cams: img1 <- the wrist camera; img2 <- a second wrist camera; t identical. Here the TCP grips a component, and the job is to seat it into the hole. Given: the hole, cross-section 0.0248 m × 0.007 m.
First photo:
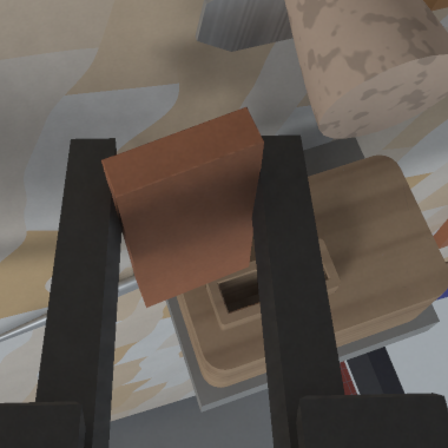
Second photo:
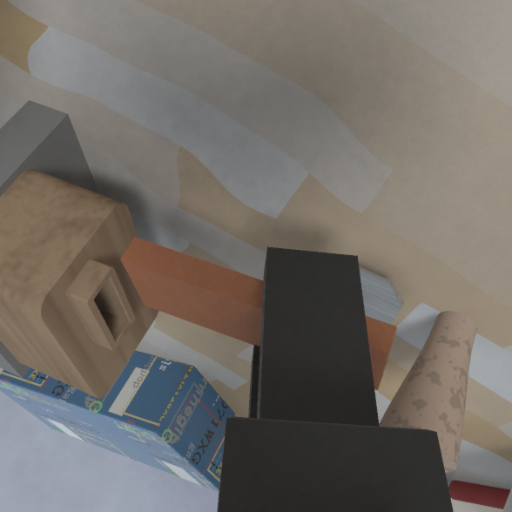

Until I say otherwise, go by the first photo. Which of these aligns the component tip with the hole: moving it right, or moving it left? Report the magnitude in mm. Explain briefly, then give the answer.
Tip at (192, 273), hole at (273, 280)
Gap along the axis ≈ 8.9 mm
Pushed straight in, it lands at (192, 283)
Its miss has a component of 81.2 px left
Scale that way ≈ 4.3 px/mm
Offset = 81.2 / 4.3 = 18.9 mm
Answer: Right, 18.9 mm
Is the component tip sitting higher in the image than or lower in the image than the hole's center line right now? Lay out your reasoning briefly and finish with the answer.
Tip at (192, 273), hole at (273, 280)
Gap along the axis ≈ 8.9 mm
Pushed straight in, it lands at (192, 283)
Its miss has a component of 3.0 px down in the image
Scale that way ≈ 4.27 px/mm
Offset = 3.0 / 4.27 = 0.7 mm
Answer: Lower
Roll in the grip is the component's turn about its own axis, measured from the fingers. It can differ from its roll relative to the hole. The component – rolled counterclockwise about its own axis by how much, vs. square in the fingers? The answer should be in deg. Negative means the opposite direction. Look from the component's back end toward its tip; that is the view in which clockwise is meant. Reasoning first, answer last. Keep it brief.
Across its tip, its midline runs from (141, 294) to (242, 253)
Square in the fingers, that would run from (137, 275) to (247, 272)
So it's rolled about 21° counterclockwise
Answer: 21
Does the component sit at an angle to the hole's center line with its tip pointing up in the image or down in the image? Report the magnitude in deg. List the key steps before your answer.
Tip at (192, 273)
50 mm back along its center line: (185, 188)
If it were straight, that would be at (193, 197)
The difference has a component of 9.0 px up in the image
At about 5.56 px/mm, that's 9.0 / 5.56 = 1.6 mm
Its back end leans asin(1.6 / 50) = 2° that way, so its tip points down in the image
Answer: Down, 2°
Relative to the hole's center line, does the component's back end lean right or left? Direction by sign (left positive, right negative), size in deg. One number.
1
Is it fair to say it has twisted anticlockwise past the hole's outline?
Yes
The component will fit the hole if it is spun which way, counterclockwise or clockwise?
clockwise
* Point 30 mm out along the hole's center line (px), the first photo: (287, 243)
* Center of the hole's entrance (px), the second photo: (113, 311)
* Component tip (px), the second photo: (139, 272)
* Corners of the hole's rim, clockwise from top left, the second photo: (110, 277), (129, 321), (116, 341), (94, 299)
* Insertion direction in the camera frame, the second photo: [-0.92, -0.34, 0.19]
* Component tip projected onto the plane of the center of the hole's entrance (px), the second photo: (108, 260)
